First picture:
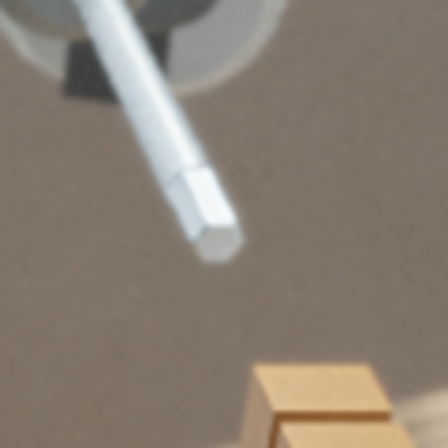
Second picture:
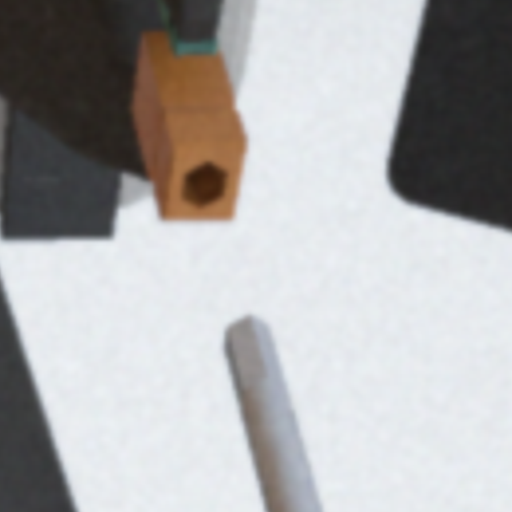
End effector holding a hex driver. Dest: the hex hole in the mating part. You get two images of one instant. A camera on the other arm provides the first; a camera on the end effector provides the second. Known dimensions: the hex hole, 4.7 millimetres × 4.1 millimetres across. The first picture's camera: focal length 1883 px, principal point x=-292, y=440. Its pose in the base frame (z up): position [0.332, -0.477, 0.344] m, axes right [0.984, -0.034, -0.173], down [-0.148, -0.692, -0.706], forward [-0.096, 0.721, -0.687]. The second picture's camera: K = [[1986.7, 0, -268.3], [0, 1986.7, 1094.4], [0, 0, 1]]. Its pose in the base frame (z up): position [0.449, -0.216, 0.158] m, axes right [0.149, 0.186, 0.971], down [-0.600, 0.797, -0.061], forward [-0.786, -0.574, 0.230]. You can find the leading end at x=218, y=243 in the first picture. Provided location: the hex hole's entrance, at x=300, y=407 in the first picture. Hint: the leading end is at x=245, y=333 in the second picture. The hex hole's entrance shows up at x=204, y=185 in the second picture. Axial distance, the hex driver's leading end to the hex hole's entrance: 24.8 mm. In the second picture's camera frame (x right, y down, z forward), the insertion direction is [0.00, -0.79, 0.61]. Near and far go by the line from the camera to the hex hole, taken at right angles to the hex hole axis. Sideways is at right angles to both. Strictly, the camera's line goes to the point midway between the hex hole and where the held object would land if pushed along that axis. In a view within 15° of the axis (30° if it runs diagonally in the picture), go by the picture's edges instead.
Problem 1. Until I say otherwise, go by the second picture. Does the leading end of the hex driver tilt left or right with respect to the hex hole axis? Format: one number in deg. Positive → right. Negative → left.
0
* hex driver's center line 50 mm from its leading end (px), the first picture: x=107, y=19
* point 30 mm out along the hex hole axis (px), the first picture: x=204, y=214
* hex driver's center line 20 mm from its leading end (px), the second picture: x=283, y=473
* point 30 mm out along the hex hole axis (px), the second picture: x=254, y=368
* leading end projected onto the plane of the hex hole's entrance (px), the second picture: x=204, y=185
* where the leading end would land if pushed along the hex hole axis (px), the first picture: x=300, y=407
